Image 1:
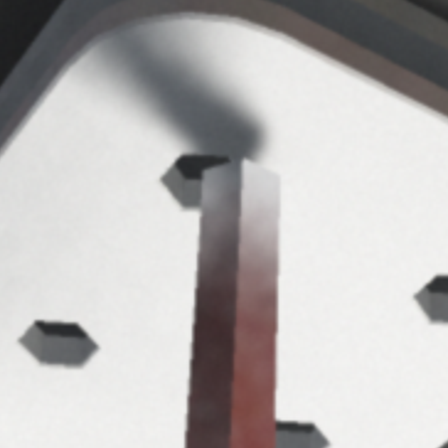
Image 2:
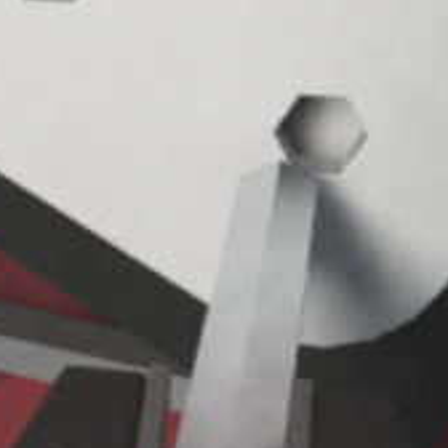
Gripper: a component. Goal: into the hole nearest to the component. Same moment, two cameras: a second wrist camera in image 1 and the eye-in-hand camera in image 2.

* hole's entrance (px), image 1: [204, 184]
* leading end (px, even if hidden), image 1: [241, 184]
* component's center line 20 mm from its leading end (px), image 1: [232, 368]
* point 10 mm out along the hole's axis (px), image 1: [194, 266]
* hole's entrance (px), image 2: [321, 136]
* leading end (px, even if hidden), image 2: [276, 199]
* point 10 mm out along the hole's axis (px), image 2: [319, 181]
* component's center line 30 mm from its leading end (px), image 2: [247, 363]
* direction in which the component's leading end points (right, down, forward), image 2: [0.08, -0.16, 0.98]
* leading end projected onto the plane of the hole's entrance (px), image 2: [278, 181]
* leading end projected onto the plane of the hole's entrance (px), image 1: [244, 152]
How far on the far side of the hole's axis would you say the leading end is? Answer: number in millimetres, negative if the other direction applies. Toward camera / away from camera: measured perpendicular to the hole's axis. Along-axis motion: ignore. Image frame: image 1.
-5
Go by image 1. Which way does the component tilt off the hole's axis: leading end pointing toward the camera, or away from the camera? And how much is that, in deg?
toward, 1°
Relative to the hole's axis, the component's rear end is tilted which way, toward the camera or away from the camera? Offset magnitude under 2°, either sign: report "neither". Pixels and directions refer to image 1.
neither
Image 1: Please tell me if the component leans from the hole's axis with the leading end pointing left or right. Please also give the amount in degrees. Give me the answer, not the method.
left, 2°
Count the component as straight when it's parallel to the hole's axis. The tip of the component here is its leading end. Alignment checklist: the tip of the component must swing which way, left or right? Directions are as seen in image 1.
right
